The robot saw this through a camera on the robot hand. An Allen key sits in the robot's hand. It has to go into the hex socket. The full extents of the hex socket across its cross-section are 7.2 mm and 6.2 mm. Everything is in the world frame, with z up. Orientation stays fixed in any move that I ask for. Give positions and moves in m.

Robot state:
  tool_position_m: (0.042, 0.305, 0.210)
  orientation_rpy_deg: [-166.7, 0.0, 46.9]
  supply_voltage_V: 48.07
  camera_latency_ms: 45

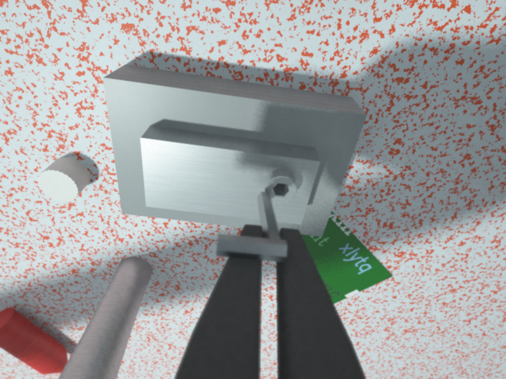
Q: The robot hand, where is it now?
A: (0.042, 0.305, 0.210)
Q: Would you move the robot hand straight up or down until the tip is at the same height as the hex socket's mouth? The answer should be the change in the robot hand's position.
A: (0.000, 0.000, -0.001)
